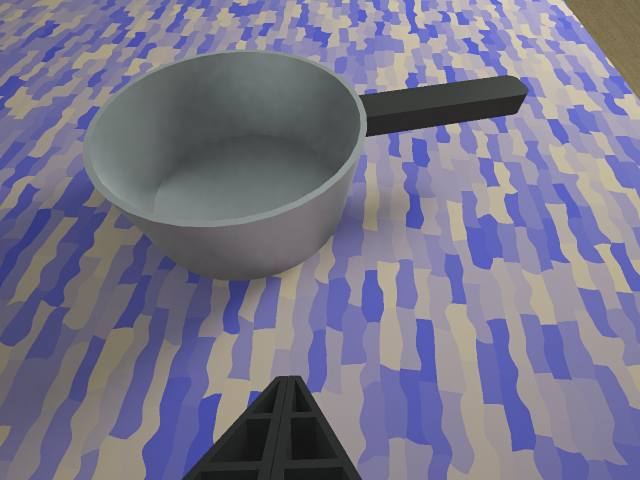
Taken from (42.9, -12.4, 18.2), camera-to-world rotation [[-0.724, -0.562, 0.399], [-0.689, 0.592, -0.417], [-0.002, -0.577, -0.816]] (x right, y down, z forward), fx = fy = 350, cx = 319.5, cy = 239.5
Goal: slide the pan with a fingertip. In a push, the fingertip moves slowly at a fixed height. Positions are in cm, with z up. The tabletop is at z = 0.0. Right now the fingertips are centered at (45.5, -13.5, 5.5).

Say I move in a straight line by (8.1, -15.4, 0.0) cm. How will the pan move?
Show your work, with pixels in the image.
The push goes from (289, 395) to (380, 102).
In the image, it goes mostly up.
The center of mass is at (252, 170). Projected to the push's height, it's at (243, 129).
The push's line passes right of the center of mass.
Pushing up, right of the center of mass, turns it counterclockwise.
Answer: It slides, and turns counterclockwise by about 10° (seen from above).
